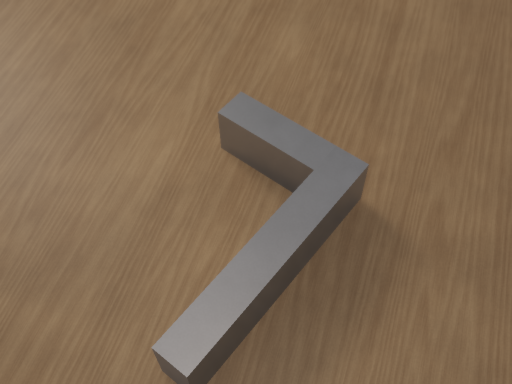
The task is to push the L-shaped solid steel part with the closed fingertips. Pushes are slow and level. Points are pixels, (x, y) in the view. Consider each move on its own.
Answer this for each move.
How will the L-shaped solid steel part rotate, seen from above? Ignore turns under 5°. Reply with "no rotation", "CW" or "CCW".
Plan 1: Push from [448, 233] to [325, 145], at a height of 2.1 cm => CCW
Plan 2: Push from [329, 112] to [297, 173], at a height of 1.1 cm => no rotation
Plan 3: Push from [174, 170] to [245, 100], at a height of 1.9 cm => CW
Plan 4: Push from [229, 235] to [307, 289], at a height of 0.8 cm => CCW
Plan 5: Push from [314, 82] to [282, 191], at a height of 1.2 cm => no rotation
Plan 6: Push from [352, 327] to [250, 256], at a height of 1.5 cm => CW
